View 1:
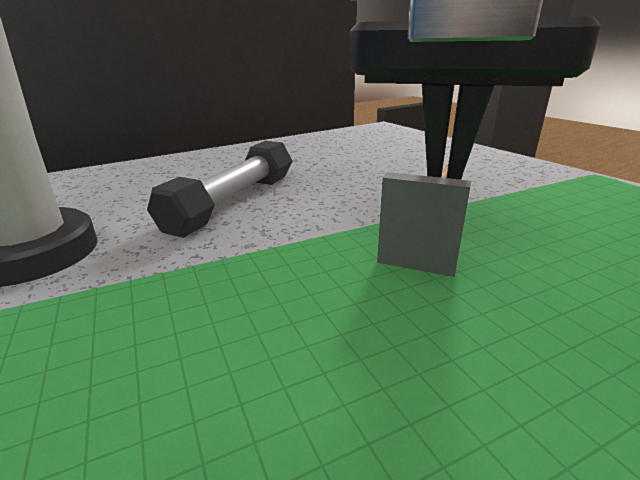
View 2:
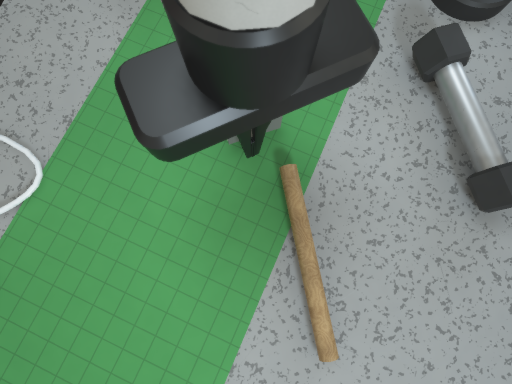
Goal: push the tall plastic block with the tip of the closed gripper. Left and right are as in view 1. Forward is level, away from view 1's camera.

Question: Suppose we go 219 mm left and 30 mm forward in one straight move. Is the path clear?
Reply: No
